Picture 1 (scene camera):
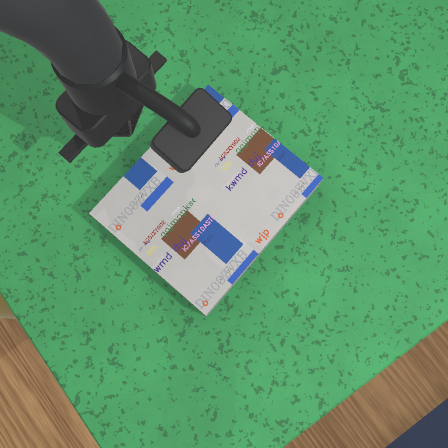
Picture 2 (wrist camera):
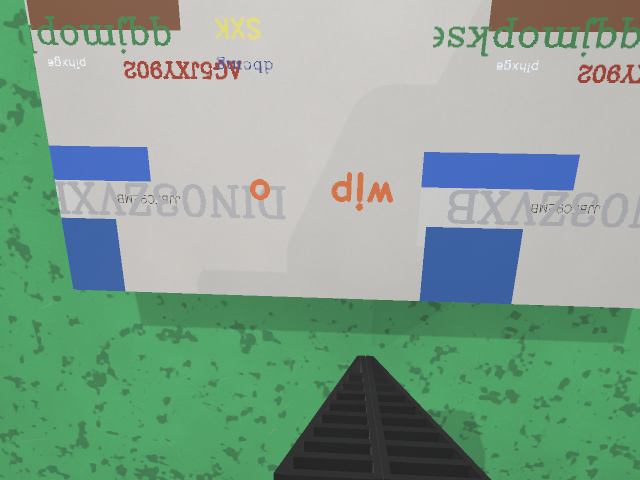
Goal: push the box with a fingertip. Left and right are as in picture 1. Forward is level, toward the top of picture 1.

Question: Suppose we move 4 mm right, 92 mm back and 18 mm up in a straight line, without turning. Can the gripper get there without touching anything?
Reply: No
